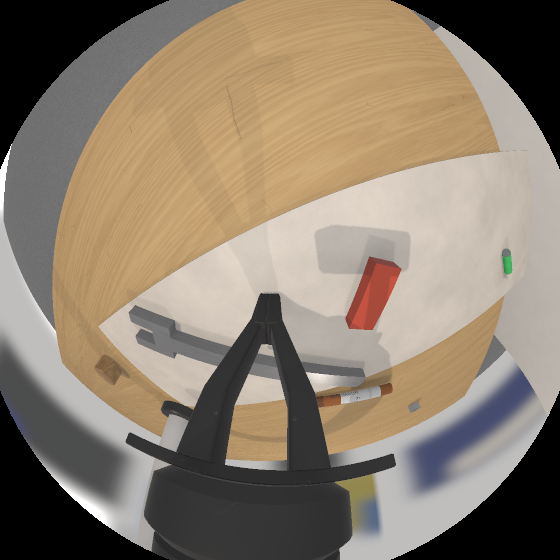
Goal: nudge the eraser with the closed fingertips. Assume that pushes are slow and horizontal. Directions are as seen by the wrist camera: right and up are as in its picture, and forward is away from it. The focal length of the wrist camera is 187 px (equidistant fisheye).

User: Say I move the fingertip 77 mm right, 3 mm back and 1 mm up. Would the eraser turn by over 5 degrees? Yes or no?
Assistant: Yes
